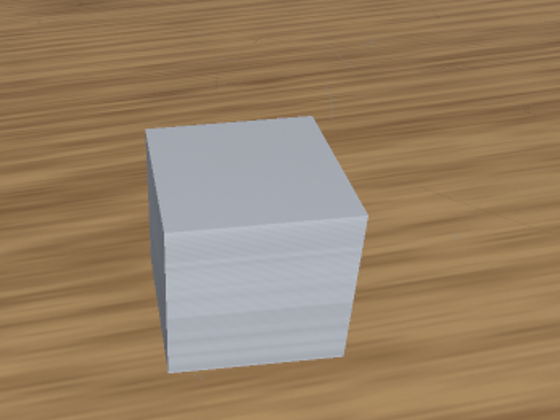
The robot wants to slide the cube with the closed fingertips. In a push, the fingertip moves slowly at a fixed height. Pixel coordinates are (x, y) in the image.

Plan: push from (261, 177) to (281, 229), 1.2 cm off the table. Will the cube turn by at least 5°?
Yes.
